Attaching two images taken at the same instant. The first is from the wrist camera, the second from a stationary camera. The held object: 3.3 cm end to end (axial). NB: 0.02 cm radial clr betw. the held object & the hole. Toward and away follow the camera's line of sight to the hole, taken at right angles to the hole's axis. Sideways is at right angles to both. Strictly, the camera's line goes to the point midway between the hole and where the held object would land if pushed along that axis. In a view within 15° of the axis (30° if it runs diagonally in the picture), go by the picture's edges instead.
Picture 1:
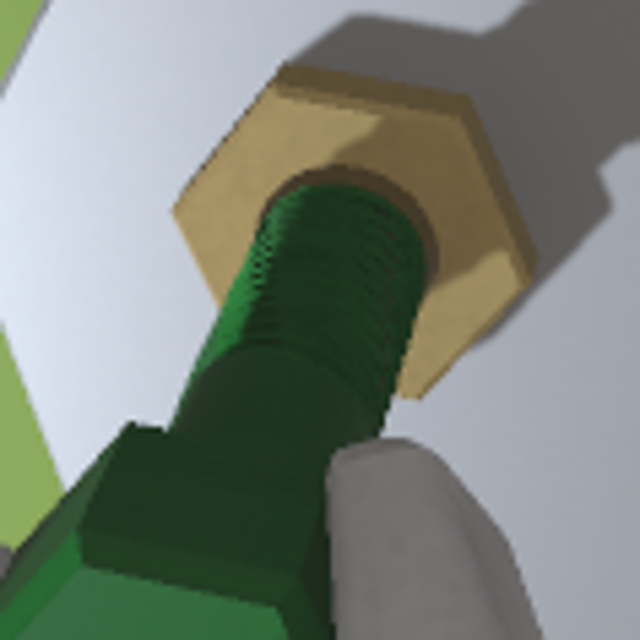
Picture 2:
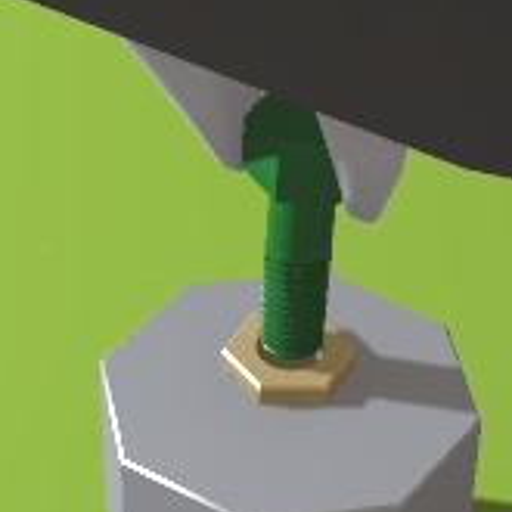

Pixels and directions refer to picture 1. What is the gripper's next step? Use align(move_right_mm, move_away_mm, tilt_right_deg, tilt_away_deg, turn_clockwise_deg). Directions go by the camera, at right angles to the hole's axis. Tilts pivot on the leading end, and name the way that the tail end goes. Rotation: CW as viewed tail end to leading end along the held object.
align(0.0, 0.1, -2, 2, 0)
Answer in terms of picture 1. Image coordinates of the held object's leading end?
[341, 261]
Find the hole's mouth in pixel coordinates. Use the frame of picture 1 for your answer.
[346, 250]
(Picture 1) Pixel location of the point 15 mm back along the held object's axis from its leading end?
[273, 436]
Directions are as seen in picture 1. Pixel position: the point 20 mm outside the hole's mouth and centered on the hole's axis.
[234, 495]
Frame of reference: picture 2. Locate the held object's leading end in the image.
[291, 339]
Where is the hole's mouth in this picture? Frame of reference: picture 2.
[290, 347]
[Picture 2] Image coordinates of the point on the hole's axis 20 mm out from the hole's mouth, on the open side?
[294, 214]
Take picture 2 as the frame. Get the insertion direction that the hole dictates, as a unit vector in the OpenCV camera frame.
[-0.06, 0.65, 0.75]
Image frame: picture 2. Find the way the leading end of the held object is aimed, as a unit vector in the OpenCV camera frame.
[-0.10, 0.64, 0.76]
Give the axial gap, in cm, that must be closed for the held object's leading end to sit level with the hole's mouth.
0.1 cm
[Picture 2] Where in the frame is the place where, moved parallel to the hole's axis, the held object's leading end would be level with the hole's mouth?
[291, 347]
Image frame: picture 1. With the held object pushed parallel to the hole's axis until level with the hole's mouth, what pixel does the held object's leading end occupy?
[347, 248]
